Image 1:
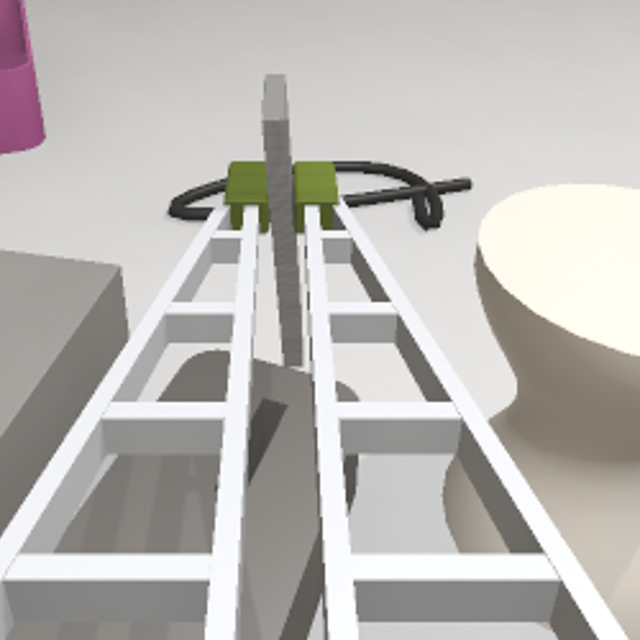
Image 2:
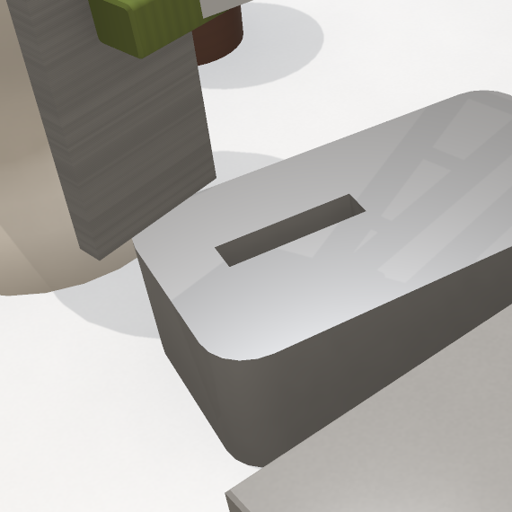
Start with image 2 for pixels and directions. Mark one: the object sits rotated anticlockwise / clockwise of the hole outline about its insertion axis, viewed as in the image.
anticlockwise
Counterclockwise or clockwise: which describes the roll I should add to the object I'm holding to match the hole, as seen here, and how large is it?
Clockwise, 21°.
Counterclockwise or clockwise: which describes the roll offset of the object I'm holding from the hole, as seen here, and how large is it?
Counterclockwise, 21°.
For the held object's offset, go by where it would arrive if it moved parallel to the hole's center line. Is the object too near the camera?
Yes
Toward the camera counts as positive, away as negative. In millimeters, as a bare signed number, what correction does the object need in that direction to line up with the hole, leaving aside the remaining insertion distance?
-6.2
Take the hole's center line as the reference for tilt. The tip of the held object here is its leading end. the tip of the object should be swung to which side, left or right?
right
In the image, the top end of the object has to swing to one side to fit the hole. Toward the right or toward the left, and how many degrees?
Toward the left, 2°
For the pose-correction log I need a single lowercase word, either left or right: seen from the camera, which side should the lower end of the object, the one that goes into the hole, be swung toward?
right
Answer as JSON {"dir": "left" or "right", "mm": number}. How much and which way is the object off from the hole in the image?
{"dir": "left", "mm": 23.0}
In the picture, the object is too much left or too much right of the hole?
Too much left
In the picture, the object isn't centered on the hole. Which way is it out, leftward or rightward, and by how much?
Leftward, 23.0 mm
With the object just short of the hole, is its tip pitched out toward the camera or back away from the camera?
Back away from the camera
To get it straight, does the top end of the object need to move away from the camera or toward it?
Away
